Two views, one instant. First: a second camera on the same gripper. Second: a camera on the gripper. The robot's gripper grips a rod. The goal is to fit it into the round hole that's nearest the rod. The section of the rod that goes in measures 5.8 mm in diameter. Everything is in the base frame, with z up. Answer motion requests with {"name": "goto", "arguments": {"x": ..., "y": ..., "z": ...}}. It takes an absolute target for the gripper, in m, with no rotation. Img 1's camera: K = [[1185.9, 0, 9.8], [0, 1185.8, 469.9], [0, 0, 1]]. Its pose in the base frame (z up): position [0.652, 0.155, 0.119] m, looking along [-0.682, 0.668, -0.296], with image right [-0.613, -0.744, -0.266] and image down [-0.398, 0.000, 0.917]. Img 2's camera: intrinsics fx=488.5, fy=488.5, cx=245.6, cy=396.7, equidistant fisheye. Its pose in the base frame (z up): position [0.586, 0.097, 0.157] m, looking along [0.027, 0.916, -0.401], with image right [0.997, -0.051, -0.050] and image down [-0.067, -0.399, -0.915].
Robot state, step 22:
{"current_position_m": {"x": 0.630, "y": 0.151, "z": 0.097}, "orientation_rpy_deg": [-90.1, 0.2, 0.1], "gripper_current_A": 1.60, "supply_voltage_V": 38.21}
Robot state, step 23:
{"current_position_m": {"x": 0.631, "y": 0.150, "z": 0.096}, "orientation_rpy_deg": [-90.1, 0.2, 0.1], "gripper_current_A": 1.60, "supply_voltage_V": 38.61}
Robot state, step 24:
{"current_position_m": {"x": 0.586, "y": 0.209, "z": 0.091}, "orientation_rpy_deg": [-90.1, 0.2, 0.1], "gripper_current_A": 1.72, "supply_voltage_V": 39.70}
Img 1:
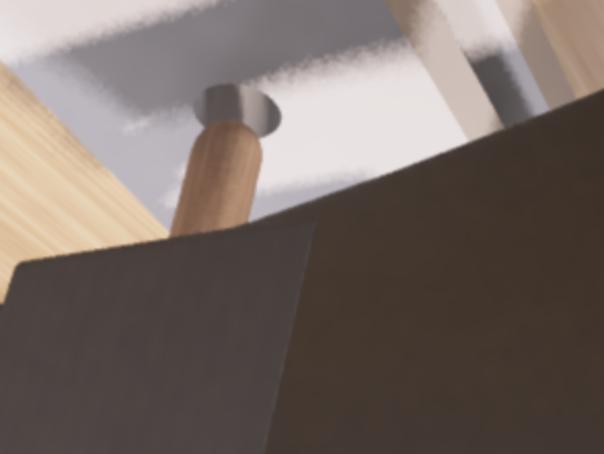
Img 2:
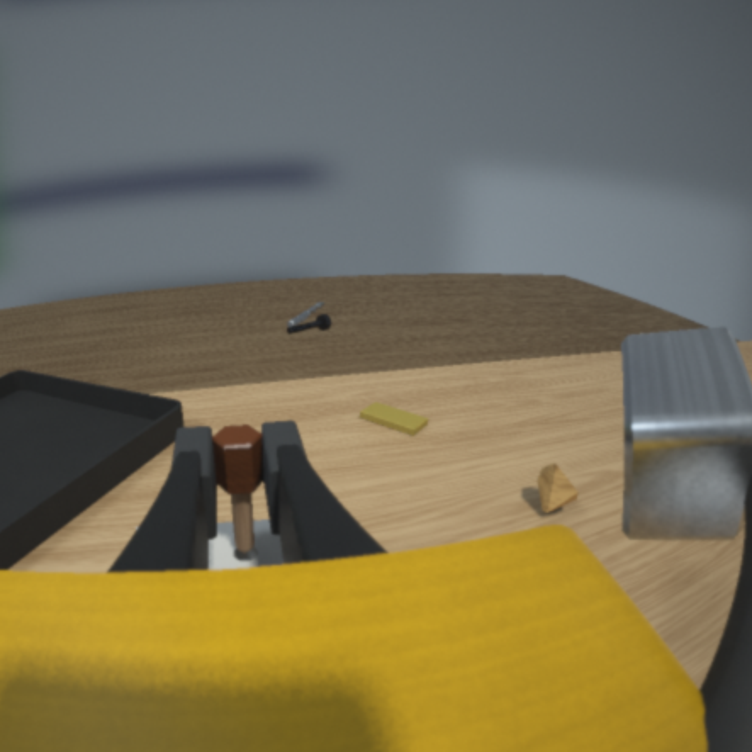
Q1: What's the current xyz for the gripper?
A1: {"x": 0.586, "y": 0.209, "z": 0.091}

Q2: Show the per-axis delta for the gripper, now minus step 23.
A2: {"x": -0.045, "y": 0.059, "z": -0.005}

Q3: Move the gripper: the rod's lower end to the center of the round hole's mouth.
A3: {"name": "goto", "arguments": {"x": 0.586, "y": 0.209, "z": 0.090}}
